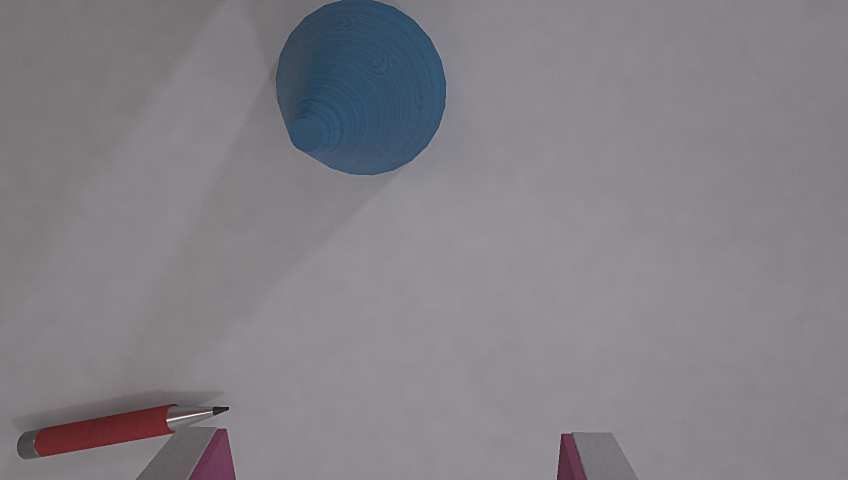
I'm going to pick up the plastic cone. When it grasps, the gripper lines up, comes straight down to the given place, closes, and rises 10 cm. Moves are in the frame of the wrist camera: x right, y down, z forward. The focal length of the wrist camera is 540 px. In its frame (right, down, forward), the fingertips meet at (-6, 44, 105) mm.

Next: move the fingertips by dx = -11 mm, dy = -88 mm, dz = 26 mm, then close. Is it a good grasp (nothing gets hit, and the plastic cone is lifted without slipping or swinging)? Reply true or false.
false

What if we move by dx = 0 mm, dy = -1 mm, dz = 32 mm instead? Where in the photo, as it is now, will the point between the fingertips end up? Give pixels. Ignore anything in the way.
(400, 410)
